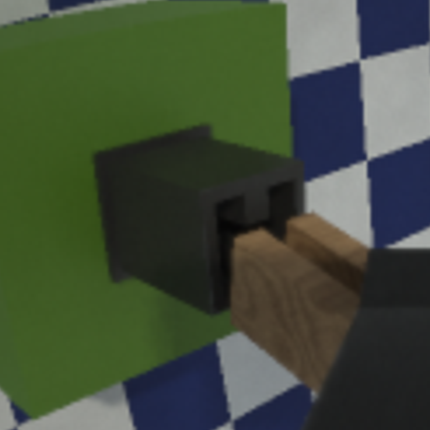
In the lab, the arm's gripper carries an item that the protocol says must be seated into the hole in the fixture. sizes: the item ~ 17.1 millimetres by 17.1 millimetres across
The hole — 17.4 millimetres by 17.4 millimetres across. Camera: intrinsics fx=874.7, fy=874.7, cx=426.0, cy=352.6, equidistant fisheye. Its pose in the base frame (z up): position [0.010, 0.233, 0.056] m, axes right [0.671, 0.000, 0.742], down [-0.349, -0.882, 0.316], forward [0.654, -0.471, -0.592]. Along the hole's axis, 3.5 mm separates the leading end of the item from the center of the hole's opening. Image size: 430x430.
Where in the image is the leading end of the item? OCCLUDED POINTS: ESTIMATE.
(271, 267)
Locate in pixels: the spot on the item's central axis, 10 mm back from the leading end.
(308, 294)
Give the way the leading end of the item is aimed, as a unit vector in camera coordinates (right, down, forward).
[-0.72, -0.50, 0.48]
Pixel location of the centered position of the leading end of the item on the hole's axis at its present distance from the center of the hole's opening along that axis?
(271, 242)
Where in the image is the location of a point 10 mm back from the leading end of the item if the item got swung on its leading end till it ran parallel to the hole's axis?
(308, 282)
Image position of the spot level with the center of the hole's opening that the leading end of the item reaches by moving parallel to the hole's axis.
(259, 262)
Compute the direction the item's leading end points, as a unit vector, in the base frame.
[0.01, 0.22, -0.98]
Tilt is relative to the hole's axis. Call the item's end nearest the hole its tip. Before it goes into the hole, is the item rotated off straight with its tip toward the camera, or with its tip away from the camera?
It's rotated with its tip toward the camera.
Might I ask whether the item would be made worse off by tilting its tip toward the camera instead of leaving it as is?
Yes
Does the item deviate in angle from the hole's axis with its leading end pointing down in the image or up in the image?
up
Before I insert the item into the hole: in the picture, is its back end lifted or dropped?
Dropped
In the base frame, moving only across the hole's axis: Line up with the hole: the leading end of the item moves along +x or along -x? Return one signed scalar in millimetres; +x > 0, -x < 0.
0.5
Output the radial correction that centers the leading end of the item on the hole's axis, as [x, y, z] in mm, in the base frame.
[0.5, 4.5, 0.0]
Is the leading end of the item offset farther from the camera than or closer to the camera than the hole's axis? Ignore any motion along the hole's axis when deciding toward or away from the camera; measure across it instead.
farther
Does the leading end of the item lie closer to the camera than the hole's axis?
no
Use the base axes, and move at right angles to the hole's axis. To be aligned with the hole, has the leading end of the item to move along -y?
no
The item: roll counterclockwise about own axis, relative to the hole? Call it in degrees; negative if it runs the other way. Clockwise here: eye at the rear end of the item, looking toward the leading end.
0
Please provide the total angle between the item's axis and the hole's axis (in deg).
13
